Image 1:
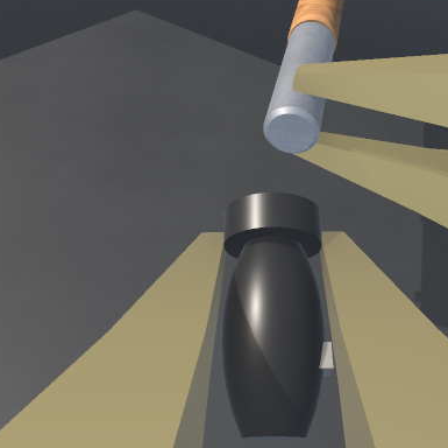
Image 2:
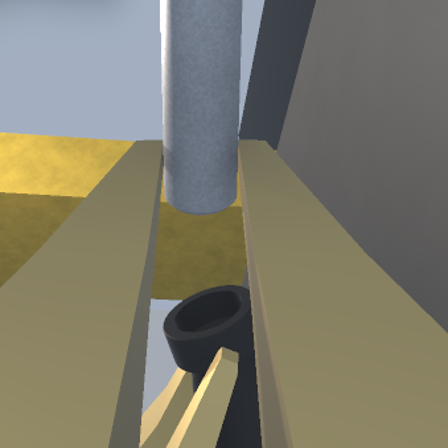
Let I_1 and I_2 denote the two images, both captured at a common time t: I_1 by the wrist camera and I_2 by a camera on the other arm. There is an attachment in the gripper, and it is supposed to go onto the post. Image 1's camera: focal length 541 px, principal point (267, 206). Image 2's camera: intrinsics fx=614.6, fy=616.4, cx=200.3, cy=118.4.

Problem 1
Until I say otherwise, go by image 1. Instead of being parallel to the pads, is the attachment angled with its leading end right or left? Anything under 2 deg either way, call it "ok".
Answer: ok
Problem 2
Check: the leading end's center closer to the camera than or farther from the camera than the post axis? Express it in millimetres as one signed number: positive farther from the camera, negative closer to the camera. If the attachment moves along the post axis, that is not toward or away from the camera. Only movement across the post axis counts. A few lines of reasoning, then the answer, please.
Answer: Image 1: leading end at (272, 213), post at (290, 133)
Image 2: leading end at (208, 310), post at (200, 199)
Let g be the gap along the axis, d the offset away from image 1's camera, and s the offset to the right in image 1
s ≈ 0.2 mm
In image 1 it looks 22.0 mm out along the axis: 0.6 g + 0.8 d = 22.0
In image 2 it looks 29.6 mm out along the axis: 0.87 g - 0.04 d + 0.49 s = 29.6
Solving: g = 34.0 mm, d = 2.0 mm
Final answer: 2.0
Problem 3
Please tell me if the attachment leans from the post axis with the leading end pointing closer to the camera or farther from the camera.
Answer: Closer
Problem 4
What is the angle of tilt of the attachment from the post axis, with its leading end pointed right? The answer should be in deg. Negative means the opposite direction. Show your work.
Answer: Leading end at (272, 213)
50 mm back along its center line: (273, 409)
If it were straight, that would be at (233, 382)
The difference has a component of 48.2 px right
At about 4.57 px/mm, that's 48.2 / 4.57 = 10.5 mm
Its tail end leans asin(10.5 / 50) = 12° that way, so its leading end points left
Final answer: -12
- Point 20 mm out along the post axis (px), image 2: (200, 266)
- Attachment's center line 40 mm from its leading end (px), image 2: (253, 435)
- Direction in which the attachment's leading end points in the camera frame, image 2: [-0.32, -0.93, -0.18]
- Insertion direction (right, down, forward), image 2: [0.00, -0.93, -0.38]
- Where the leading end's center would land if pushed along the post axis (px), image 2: (209, 199)
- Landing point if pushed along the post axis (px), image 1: (290, 139)
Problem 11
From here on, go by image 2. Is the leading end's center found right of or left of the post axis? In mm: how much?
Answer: Right, 2.1 mm
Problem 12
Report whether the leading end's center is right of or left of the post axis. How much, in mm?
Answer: Right, 2.1 mm
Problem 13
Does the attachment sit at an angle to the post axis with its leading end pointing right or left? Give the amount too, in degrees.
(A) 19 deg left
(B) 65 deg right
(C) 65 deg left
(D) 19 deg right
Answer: A
